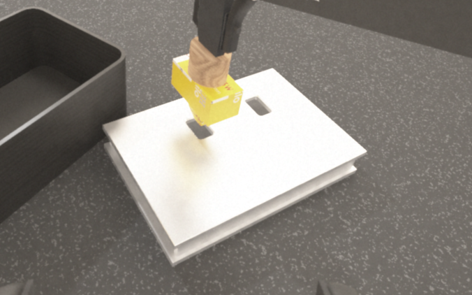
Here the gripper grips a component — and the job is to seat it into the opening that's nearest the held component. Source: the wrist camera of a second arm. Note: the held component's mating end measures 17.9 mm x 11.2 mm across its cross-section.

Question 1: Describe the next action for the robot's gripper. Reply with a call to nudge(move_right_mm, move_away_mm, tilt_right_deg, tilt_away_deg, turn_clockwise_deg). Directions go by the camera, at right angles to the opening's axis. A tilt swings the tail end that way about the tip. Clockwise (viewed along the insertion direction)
nudge(0.0, 0.1, 0, 0, 0)
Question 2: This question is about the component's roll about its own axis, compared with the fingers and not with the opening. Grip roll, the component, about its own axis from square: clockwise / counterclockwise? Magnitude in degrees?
0°
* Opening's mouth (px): [199, 126]
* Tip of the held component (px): [200, 120]
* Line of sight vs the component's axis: 46°
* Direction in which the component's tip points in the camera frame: [-0.06, 0.73, 0.68]
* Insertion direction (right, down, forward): [-0.07, 0.73, 0.68]
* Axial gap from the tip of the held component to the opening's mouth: 6.2 mm
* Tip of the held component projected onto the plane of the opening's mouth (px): [199, 127]
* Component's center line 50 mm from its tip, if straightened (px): [210, 54]
